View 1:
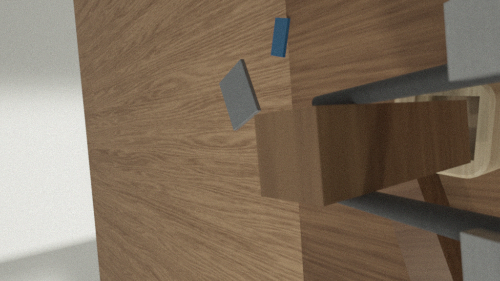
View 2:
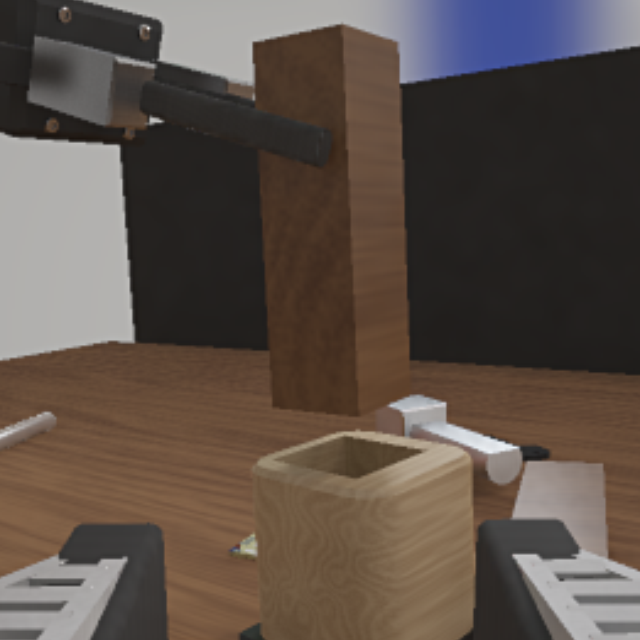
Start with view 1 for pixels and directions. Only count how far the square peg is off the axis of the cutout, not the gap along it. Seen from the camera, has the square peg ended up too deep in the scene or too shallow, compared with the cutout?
Too shallow

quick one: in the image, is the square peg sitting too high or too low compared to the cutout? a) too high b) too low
b

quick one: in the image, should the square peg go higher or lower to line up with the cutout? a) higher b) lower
a

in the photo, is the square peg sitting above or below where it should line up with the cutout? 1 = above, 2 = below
2

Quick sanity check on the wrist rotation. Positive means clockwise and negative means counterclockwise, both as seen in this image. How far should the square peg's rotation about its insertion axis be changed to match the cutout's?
8.3°

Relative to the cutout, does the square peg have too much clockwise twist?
No.
